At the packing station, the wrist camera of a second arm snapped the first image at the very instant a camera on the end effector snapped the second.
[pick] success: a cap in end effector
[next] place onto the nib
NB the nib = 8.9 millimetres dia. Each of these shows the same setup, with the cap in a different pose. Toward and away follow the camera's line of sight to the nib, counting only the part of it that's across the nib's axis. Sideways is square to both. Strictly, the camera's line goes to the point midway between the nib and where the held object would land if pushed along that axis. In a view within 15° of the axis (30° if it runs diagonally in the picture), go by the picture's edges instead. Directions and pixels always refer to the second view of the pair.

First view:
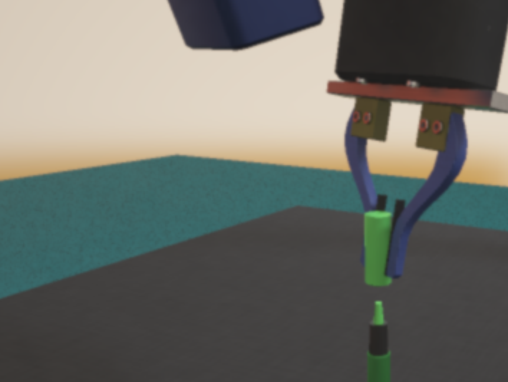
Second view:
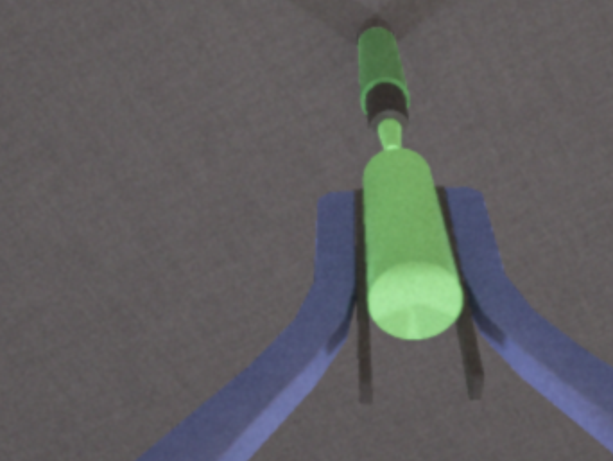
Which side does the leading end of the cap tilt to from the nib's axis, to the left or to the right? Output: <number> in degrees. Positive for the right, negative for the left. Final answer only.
0

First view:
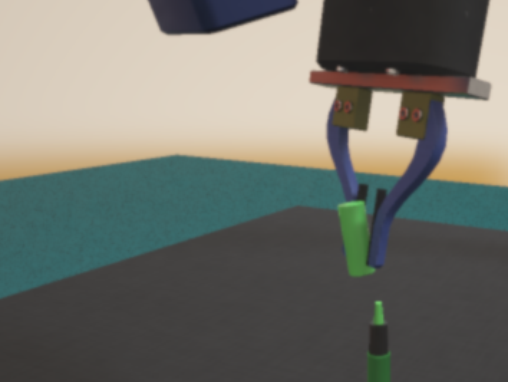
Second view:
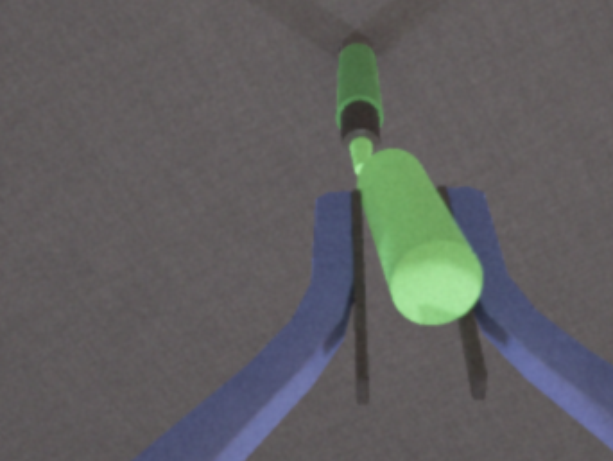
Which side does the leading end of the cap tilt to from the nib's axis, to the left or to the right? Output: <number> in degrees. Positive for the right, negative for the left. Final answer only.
-7

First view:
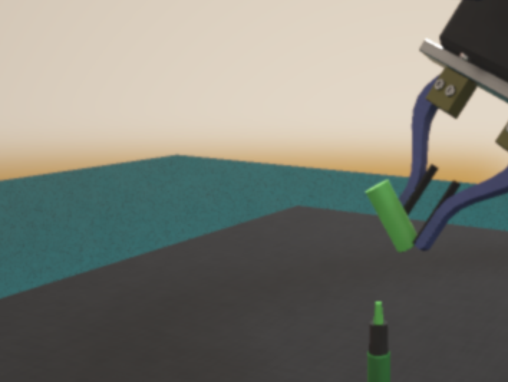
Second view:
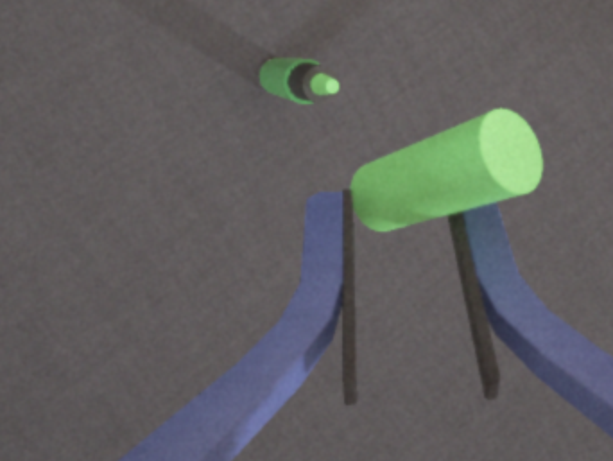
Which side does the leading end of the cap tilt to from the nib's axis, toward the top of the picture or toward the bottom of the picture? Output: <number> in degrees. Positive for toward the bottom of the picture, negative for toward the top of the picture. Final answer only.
28

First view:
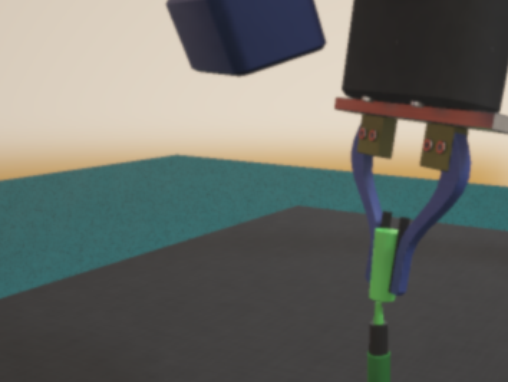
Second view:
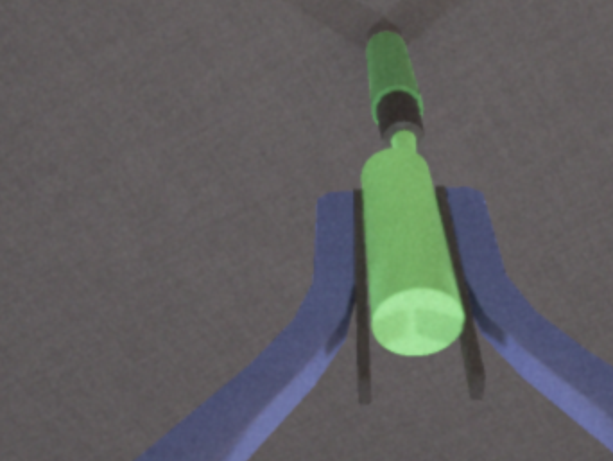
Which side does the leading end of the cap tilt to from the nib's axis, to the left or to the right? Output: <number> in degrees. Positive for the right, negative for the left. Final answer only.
0
